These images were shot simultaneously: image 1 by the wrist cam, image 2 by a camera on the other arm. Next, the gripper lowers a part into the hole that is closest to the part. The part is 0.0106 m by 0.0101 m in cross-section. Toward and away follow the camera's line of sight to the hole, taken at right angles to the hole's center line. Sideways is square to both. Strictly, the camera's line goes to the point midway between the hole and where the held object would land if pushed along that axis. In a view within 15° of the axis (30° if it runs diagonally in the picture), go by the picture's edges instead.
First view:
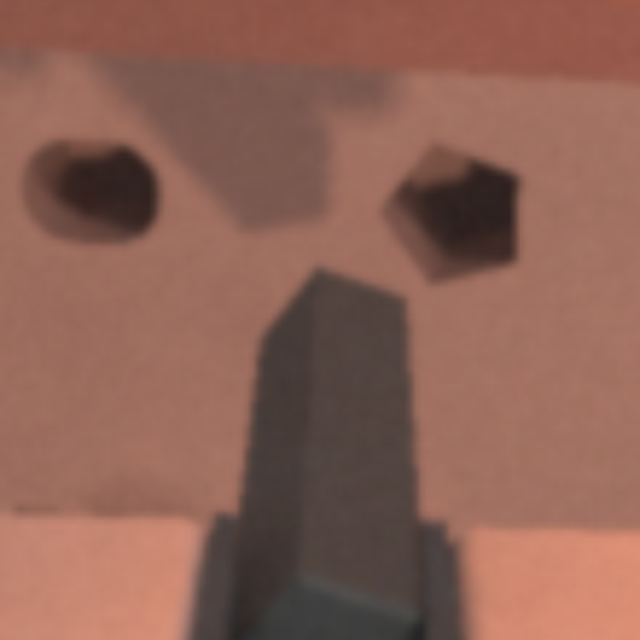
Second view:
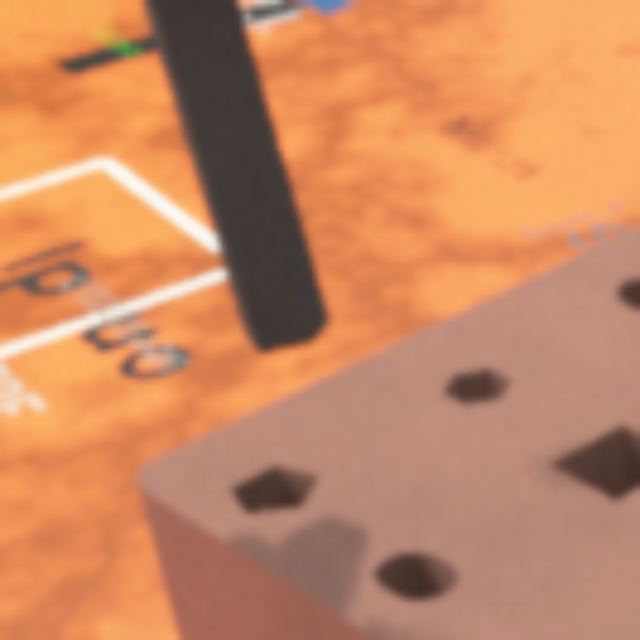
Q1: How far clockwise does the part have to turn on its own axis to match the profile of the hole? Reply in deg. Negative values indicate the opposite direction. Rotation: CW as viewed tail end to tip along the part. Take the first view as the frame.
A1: -1
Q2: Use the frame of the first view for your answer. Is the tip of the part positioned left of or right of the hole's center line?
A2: left
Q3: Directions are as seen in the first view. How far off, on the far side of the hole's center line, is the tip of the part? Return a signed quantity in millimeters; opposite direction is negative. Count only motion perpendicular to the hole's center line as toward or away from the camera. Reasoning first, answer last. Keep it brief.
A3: The first view: tip at [340, 338], hole at [455, 215]
The second view: tip at [288, 337], hole at [274, 489]
Let g be the gap along the axis, d the offset away from the first view's camera, and s the offset to the right in the first view
s ≈ -2.4 mm
In the first view it looks 11.3 mm out along the axis: 0.27 g + 0.96 d + 0.02 s = 11.3
In the second view it looks 17.8 mm out along the axis: 0.85 g + 0.53 s = 17.8
Solving: g = 22.4 mm, d = 5.5 mm
So: 5.5
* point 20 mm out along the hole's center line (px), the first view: [415, 283]
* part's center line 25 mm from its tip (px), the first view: [337, 461]
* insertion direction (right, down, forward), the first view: [0.16, -0.28, 0.95]
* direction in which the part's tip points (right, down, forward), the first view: [-0.01, -0.30, 0.95]
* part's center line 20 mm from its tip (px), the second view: [241, 180]
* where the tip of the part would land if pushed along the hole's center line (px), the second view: [320, 491]
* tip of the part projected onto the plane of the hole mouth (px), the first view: [392, 257]
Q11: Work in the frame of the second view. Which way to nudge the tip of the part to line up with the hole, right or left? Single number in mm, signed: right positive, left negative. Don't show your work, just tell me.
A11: -5.5
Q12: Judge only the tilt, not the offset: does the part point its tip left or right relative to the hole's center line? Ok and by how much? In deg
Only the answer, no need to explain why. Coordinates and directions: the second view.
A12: right, 4°
